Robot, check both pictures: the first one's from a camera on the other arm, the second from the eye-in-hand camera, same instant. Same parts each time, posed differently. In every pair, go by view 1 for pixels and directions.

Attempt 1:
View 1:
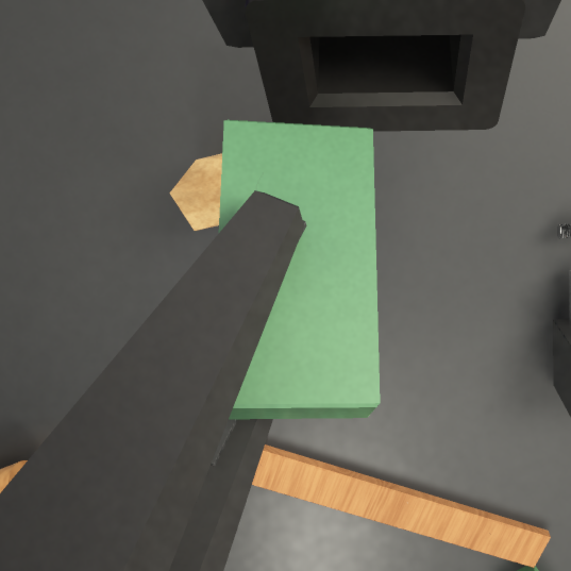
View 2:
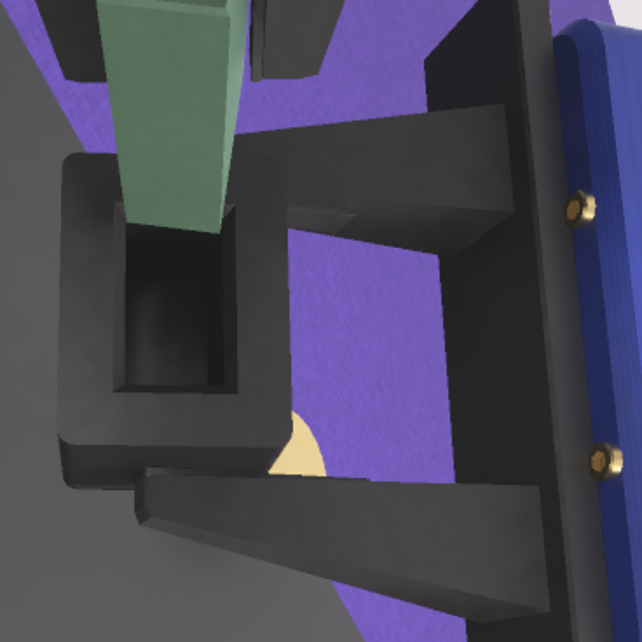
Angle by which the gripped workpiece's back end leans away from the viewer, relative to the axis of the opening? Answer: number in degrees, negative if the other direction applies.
5
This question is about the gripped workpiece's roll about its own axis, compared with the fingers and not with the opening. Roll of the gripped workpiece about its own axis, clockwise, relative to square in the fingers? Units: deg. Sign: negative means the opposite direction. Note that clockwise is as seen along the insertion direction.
8
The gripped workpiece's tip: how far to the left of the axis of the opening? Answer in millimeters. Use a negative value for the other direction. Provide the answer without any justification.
12.0
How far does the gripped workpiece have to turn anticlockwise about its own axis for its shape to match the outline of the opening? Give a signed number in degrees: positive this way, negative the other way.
8
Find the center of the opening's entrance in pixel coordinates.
(385, 73)
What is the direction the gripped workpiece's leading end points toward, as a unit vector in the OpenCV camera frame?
[-0.03, -0.96, 0.29]
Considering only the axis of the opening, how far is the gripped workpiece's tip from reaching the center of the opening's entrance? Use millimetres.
11.9 mm

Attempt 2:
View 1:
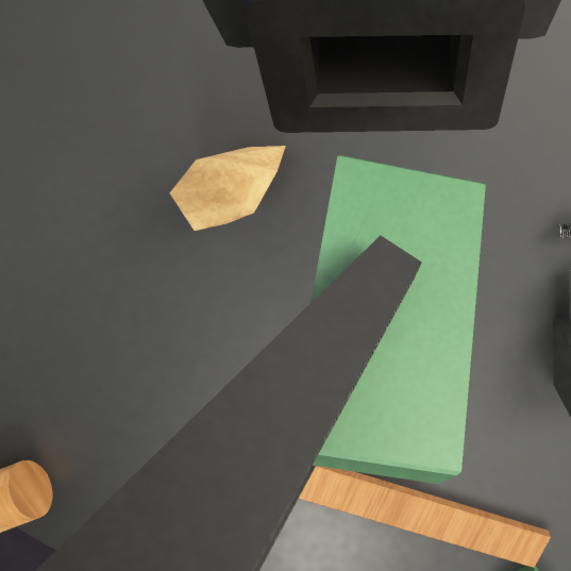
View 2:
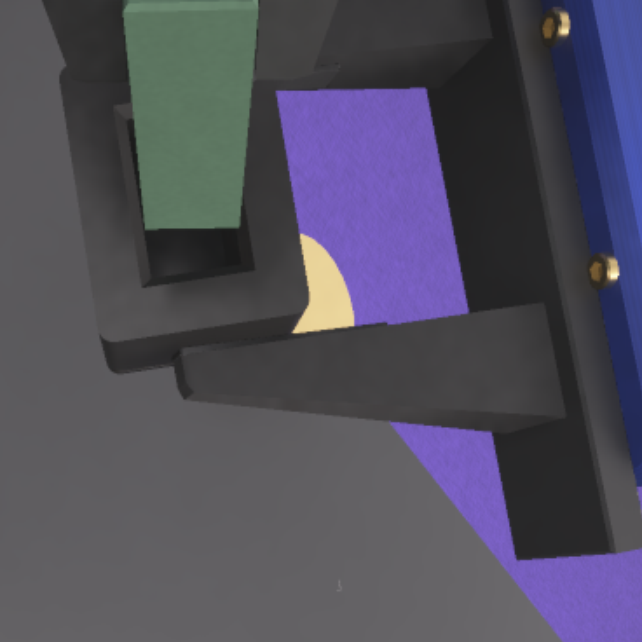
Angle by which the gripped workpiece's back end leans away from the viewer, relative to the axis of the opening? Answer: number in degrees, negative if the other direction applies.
0
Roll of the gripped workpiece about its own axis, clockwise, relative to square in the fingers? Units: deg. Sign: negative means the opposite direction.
0
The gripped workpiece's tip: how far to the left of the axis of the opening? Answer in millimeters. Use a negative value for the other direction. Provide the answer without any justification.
-2.3
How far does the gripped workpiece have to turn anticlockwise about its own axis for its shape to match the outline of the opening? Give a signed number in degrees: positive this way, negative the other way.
9
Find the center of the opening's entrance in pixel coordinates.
(385, 73)
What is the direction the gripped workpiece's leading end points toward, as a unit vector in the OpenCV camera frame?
[0.12, -0.92, 0.37]
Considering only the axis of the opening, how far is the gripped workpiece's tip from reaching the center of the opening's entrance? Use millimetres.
19.1 mm
